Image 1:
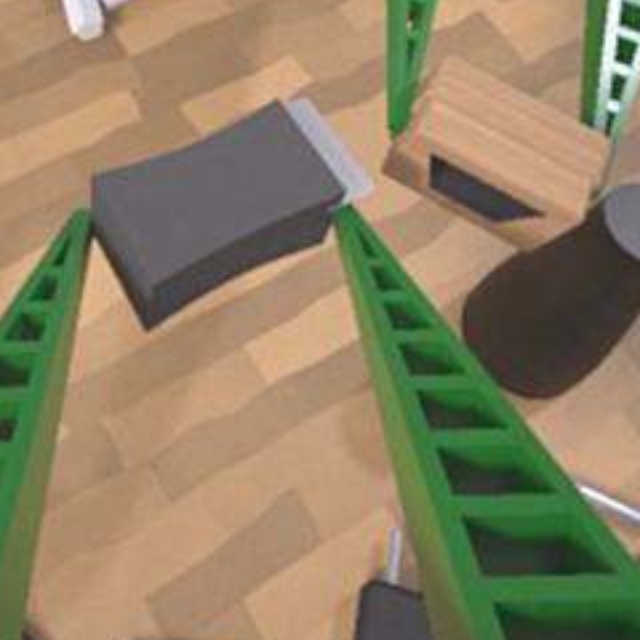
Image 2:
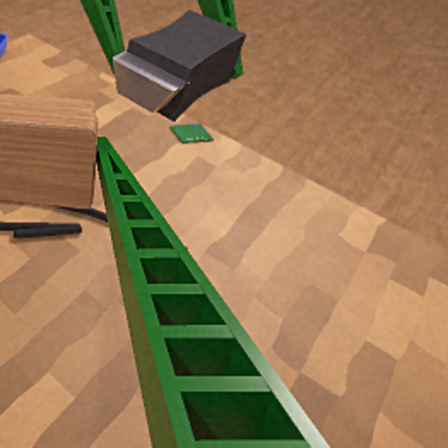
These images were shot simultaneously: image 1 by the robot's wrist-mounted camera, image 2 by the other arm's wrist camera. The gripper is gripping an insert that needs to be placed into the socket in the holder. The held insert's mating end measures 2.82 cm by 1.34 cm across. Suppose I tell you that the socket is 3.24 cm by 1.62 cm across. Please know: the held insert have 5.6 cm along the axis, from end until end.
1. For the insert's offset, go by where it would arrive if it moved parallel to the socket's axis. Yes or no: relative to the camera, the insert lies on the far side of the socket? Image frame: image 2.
No
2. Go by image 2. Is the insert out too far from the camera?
No
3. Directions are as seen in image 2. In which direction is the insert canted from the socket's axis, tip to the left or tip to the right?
left
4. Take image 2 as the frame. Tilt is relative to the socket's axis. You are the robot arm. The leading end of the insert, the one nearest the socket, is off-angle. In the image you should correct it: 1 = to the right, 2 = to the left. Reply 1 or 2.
1
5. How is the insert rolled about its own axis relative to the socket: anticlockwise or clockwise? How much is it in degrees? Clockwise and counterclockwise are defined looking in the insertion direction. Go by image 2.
anticlockwise, 10°
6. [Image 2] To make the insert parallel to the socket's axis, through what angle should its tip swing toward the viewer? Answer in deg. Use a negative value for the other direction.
7
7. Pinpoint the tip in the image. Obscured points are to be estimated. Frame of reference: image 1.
(334, 156)
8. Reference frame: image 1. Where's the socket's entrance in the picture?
(474, 194)
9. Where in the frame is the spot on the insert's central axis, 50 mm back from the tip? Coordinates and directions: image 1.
(146, 243)
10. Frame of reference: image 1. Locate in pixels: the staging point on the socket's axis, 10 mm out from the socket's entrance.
(462, 227)
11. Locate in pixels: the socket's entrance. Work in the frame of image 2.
(34, 130)
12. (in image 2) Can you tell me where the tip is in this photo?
(137, 89)
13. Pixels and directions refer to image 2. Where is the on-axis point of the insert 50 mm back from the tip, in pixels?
(202, 50)
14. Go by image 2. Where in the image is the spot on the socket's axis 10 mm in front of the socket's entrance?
(38, 117)
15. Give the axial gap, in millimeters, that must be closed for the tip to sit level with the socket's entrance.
16.3 mm
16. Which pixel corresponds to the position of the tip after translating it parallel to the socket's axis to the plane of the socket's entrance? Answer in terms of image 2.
(138, 108)
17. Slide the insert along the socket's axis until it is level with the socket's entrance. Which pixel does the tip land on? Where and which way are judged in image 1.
(360, 103)
